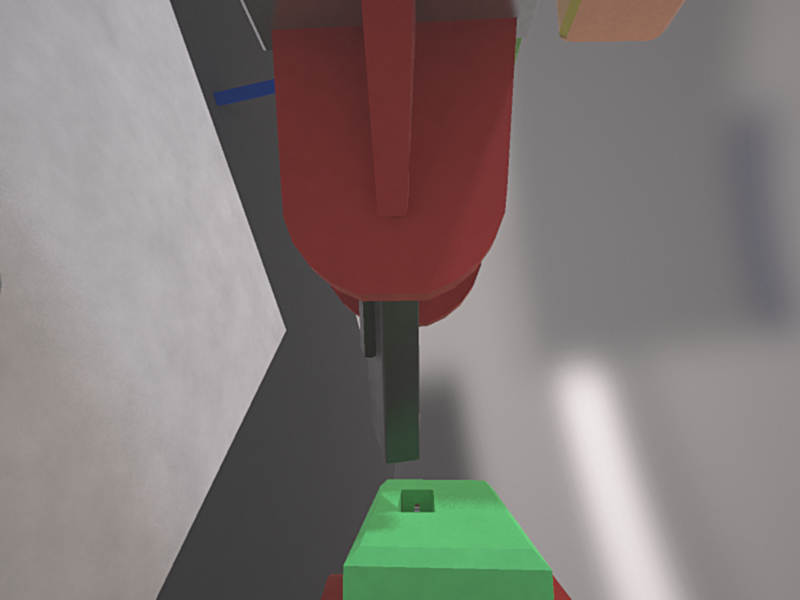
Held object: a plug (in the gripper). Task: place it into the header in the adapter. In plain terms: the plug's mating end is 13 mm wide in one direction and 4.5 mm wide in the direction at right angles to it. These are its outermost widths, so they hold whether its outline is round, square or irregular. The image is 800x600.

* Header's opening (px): (416, 499)
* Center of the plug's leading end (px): (392, 436)
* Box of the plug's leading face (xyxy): [369, 412, 420, 466]
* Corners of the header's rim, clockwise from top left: (401, 489), (433, 489), (435, 512), (396, 512)
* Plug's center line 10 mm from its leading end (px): (391, 368)
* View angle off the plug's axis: 60 degrees
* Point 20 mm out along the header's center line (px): (415, 356)
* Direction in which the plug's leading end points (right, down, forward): [0.02, 0.97, 0.24]
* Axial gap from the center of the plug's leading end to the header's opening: 8.8 mm
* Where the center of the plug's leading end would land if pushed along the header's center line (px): (392, 504)
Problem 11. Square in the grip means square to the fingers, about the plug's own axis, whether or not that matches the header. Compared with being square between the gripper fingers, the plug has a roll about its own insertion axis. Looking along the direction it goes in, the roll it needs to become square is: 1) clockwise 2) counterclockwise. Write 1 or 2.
1
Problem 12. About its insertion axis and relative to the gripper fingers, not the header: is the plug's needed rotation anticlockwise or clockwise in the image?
clockwise
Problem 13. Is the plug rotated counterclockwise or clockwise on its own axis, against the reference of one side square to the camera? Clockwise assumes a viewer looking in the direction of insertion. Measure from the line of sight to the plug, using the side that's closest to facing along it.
Counterclockwise
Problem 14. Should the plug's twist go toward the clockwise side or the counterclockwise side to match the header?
clockwise
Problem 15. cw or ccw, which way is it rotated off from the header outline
ccw
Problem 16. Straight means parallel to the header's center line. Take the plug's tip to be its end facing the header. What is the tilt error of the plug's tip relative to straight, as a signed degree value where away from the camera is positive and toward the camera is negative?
+25°
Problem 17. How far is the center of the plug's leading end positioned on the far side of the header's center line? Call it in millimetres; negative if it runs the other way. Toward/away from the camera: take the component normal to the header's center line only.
-2.9
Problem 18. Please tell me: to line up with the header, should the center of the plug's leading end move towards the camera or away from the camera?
Away
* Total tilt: 25 degrees
